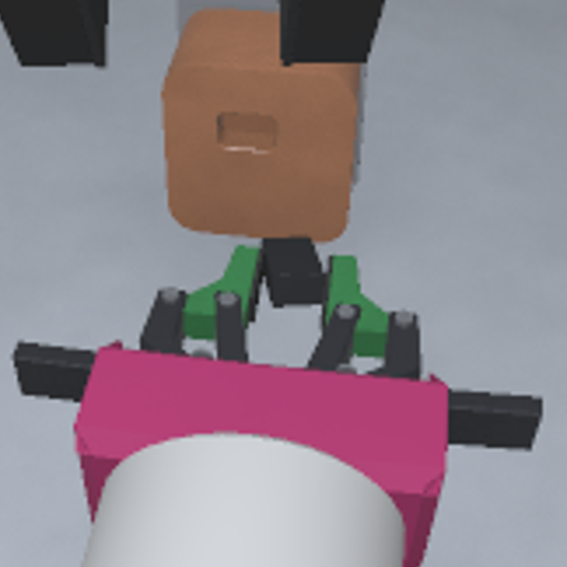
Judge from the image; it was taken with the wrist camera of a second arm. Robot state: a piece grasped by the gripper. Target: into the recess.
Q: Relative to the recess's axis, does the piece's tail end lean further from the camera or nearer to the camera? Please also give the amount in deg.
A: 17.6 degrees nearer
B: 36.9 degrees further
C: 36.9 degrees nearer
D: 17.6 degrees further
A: A
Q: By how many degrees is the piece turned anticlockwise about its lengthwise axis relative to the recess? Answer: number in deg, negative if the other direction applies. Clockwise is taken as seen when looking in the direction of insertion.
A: 0.0
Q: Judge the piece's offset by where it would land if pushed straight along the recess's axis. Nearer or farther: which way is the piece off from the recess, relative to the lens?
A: Farther
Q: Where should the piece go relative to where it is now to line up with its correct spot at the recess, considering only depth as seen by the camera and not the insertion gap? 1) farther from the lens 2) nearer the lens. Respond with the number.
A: 2
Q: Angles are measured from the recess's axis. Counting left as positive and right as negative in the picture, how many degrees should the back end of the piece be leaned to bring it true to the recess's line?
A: 12.5°
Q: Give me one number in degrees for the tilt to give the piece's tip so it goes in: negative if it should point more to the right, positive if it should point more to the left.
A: -12.5°
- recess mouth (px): x=246, y=132
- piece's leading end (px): x=285, y=252
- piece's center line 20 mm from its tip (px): x=297, y=285
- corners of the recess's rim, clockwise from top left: x=217, y=112, x=276, y=117, x=275, y=152, x=218, y=147
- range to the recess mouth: 34.1 cm
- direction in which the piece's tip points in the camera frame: [-0.09, -0.42, 0.90]
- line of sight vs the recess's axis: 36.9 degrees
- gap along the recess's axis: 47 mm
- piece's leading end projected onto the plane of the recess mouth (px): x=302, y=153
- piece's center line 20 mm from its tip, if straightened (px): x=277, y=301
